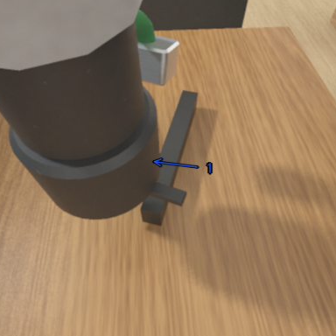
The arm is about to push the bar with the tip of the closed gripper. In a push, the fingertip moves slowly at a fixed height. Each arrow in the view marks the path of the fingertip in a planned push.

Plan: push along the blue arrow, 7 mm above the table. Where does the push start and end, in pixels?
From (197, 167) to (154, 161)

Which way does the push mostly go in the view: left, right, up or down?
left

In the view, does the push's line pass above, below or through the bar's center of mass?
Below it

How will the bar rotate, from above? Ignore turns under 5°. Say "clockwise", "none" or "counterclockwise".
clockwise
